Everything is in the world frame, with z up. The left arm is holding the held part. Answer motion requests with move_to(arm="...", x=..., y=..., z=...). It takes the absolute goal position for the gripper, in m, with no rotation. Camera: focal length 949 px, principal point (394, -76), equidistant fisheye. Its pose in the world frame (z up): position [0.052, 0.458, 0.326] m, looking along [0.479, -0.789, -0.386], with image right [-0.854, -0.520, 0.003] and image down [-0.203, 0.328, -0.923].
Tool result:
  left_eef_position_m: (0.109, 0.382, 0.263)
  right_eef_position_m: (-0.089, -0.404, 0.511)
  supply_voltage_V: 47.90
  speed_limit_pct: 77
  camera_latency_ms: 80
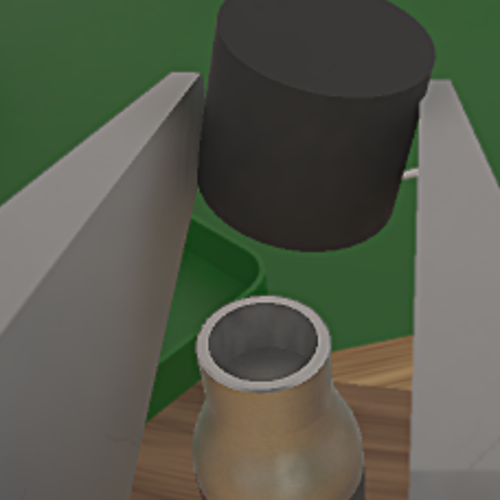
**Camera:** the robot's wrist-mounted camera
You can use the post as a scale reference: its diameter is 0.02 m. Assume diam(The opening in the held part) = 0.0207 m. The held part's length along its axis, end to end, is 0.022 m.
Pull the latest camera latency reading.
80 ms
